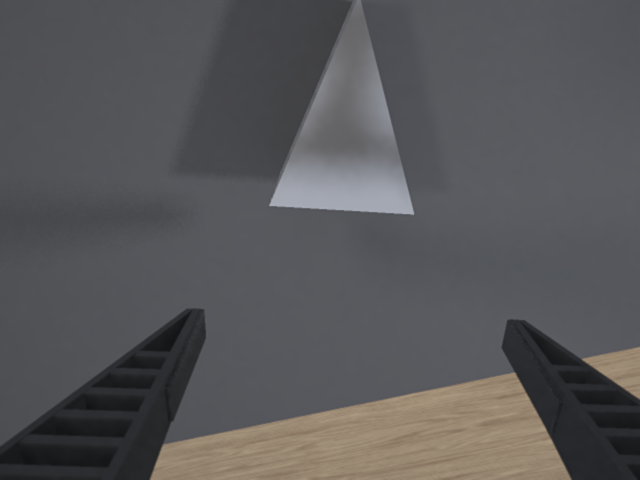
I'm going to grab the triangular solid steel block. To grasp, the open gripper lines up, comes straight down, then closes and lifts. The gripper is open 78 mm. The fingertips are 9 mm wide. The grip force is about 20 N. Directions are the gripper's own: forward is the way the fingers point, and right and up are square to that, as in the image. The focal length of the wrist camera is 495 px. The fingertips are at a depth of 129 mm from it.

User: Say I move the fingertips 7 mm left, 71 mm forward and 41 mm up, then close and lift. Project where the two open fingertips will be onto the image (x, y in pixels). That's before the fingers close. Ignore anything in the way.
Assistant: [222, 119] and [438, 126]

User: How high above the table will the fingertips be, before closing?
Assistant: 30 mm

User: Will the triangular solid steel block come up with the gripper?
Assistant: Yes.
